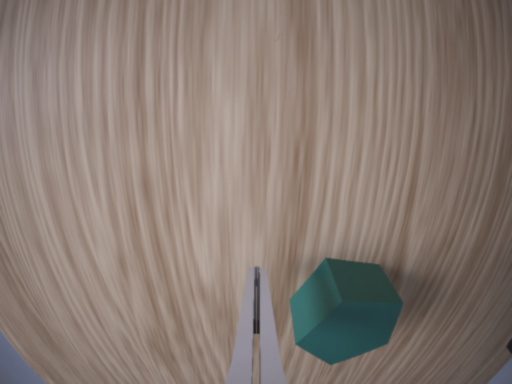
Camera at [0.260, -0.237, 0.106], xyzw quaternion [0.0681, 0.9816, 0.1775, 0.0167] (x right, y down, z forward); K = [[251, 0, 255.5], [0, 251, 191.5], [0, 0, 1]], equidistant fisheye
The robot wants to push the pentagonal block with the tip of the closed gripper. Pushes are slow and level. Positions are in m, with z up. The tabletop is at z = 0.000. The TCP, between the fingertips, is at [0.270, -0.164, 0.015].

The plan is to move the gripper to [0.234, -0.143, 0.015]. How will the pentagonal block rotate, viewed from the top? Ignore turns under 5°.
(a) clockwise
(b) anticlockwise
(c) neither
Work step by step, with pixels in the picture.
The push goes from [257, 273] to [333, 294].
In the picture, it goes mostly right.
The center of mass is at [345, 312].
The push's line passes above the center of mass.
Pushing right, above the center of mass, turns it clockwise.
Answer: a
